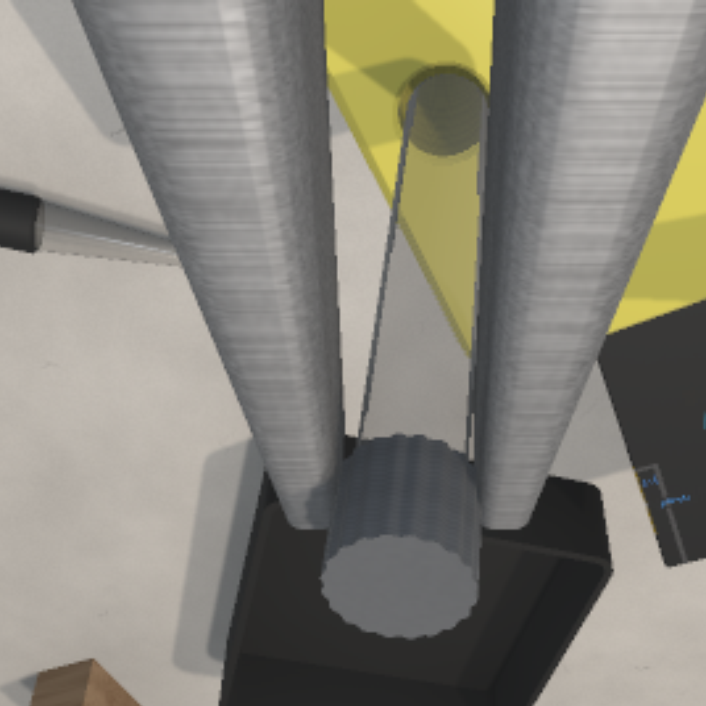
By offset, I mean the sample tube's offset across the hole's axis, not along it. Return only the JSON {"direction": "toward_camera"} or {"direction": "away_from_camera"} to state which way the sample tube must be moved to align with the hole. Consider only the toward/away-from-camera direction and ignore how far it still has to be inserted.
{"direction": "away_from_camera"}

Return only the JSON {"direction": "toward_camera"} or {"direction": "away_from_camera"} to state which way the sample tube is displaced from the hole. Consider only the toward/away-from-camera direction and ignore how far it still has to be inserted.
{"direction": "toward_camera"}

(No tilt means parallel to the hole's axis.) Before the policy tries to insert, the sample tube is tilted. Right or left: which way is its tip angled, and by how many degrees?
Right, 4.1 degrees

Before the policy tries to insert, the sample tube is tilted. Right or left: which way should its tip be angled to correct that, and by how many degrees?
Left, 4.1 degrees
